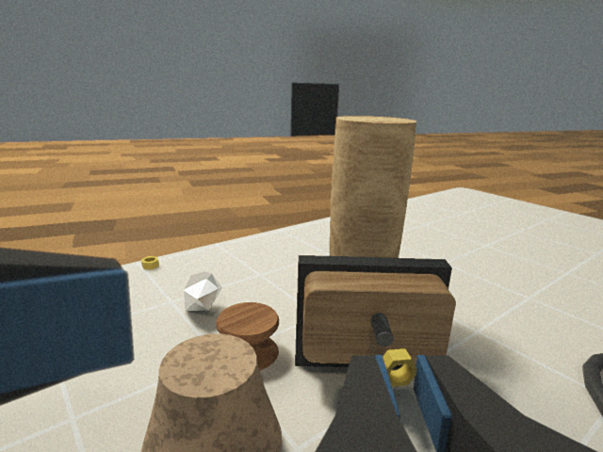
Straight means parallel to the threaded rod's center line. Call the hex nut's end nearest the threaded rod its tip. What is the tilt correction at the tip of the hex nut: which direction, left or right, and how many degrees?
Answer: Right, 7°

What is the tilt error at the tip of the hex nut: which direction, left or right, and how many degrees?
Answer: Left, 7°

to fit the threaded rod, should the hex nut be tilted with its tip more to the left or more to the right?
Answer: right

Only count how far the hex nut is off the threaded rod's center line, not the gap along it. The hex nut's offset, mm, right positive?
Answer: 0.7 mm
